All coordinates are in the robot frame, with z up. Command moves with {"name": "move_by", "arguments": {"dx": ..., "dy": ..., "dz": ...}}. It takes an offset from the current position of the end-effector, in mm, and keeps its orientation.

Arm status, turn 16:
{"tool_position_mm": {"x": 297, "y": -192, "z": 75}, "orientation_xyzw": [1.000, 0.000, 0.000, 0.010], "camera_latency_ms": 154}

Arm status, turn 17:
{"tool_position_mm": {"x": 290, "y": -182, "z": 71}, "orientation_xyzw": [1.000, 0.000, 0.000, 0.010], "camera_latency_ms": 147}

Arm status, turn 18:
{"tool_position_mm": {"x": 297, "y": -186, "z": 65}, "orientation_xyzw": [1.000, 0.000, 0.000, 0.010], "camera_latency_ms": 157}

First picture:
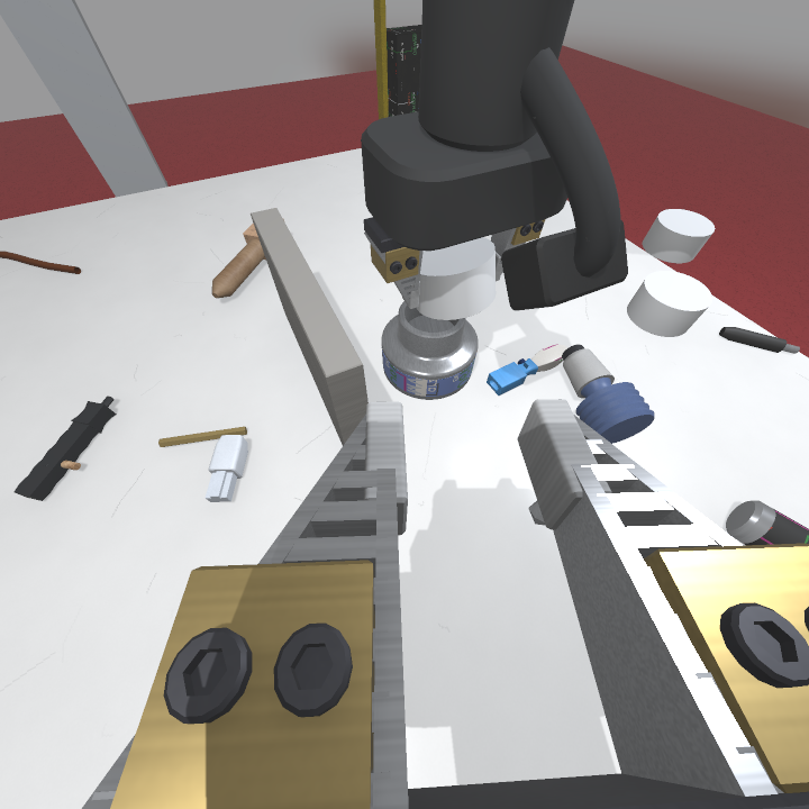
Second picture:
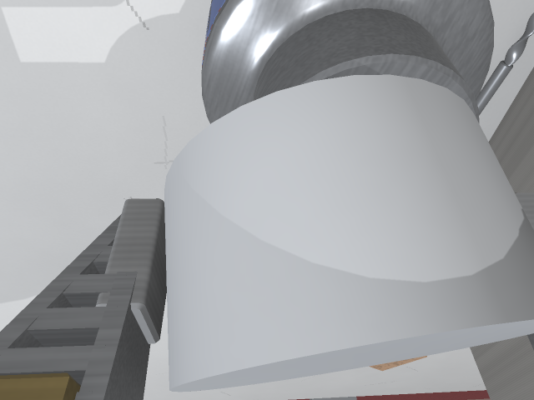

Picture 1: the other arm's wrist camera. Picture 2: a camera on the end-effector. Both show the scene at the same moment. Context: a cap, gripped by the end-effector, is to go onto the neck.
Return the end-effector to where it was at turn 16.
{"name": "move_by", "arguments": {"dx": 0, "dy": -6, "dz": 10}}
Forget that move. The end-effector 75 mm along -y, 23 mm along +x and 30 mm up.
{"name": "move_by", "arguments": {"dx": 23, "dy": -75, "dz": 30}}
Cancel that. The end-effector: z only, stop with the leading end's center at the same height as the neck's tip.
{"name": "move_by", "arguments": {"dx": 0, "dy": 0, "dz": -12}}
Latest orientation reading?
[1.000, 0.000, 0.000, 0.010]
